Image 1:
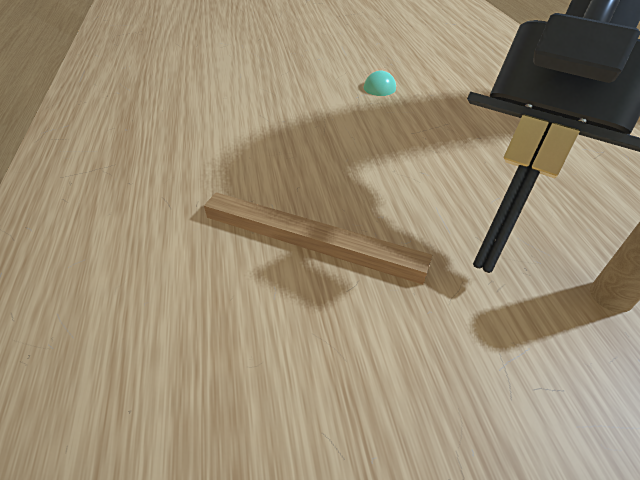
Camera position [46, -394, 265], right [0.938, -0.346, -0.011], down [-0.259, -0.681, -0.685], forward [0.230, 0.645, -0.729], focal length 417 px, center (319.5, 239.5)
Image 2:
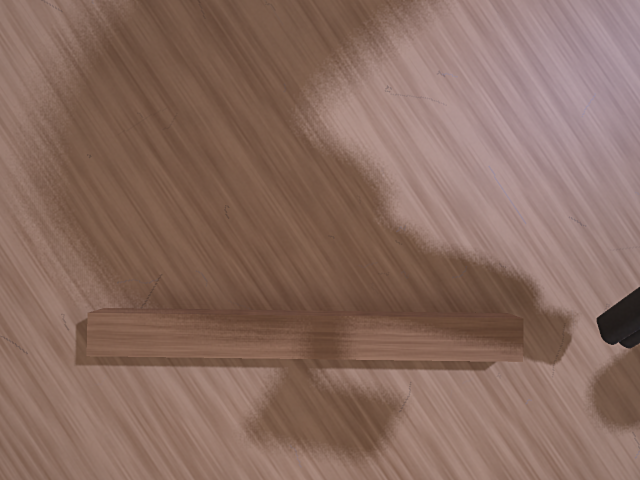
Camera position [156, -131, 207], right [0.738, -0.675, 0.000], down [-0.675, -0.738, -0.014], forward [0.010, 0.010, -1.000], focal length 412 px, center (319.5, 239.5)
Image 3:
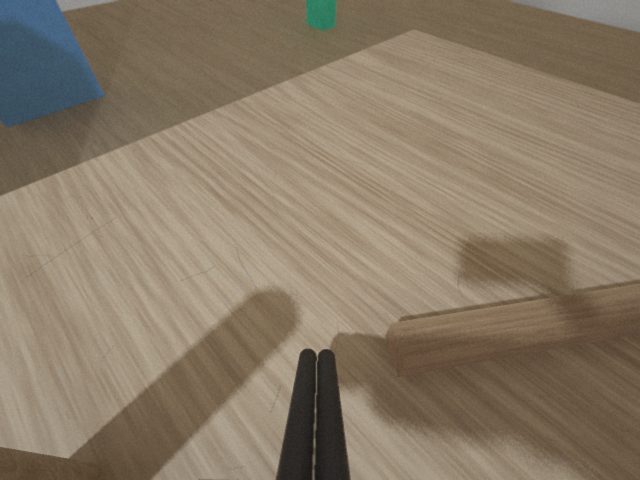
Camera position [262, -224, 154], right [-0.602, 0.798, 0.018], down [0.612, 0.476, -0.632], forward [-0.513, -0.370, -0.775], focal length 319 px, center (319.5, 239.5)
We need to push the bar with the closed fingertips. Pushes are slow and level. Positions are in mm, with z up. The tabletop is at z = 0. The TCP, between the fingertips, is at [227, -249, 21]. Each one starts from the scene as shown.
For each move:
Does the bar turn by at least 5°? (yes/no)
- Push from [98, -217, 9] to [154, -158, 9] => yes
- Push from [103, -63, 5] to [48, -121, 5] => yes
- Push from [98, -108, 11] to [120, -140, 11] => no
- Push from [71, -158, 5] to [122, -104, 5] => yes
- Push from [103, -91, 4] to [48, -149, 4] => yes
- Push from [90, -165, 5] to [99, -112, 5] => yes
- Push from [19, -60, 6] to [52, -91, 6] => no
